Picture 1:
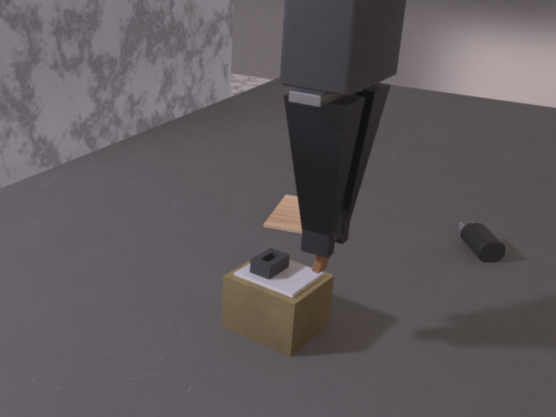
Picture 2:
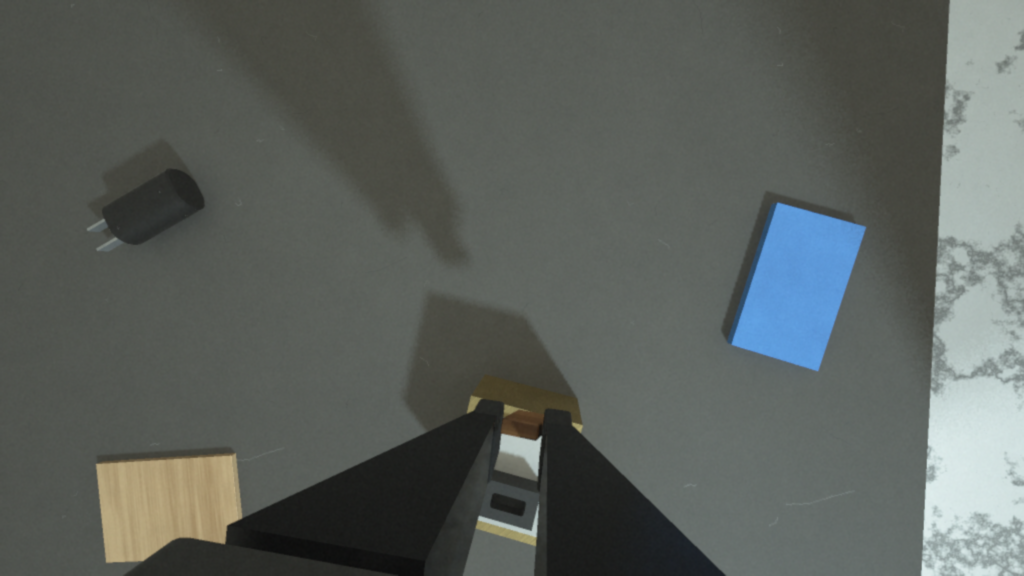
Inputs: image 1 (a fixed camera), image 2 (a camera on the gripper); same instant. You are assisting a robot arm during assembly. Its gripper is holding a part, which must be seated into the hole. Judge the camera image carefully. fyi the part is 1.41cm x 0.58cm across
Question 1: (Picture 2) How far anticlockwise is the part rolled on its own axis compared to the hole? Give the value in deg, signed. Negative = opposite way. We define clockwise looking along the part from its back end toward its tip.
7
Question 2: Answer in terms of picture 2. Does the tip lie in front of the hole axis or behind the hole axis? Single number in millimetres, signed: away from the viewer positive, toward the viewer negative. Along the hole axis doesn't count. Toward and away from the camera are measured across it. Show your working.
Picture 2: tip at (533, 419), hole at (507, 504)
Picture 1: tip at (318, 269), hole at (270, 256)
Let g be the gap along the axis, d the offset away from picture 2's camera, and s the offset to the right in picture 2
s ≈ 4.5 mm
In picture 2 it looks -32.8 mm out along the axis: 0.49 g + 0.87 d - 0.02 s = -32.8
In picture 1 it looks -6.6 mm out along the axis: 0.9 g + 0.21 d - 0.39 s = -6.6
Solving: g = 3.9 mm, d = -39.8 mm
So: -39.8
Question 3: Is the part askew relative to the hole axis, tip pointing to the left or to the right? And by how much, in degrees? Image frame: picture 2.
right, 11°
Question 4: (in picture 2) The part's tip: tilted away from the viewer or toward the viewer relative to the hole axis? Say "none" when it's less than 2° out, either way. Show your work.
Tip at (533, 419)
20 mm back along its center line: (522, 427)
If it were straight, that would be at (530, 437)
The difference has a component of 8.2 px toward the viewer
At about 2.67 px/mm, that's 8.2 / 2.67 = 3.1 mm
Its back end leans asin(3.1 / 20) = 9° that way, so its tip points away from the viewer
So: away
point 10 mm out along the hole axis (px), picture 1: (271, 243)
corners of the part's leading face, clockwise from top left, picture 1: (311, 270), (319, 266), (325, 269), (318, 273)
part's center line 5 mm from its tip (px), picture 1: (320, 263)
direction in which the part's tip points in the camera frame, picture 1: [-0.29, 0.91, 0.29]
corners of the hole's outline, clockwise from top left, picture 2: (492, 492), (526, 501), (523, 517), (489, 507)
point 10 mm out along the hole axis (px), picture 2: (505, 518)
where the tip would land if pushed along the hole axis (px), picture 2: (533, 416)
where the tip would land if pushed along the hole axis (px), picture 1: (318, 275)
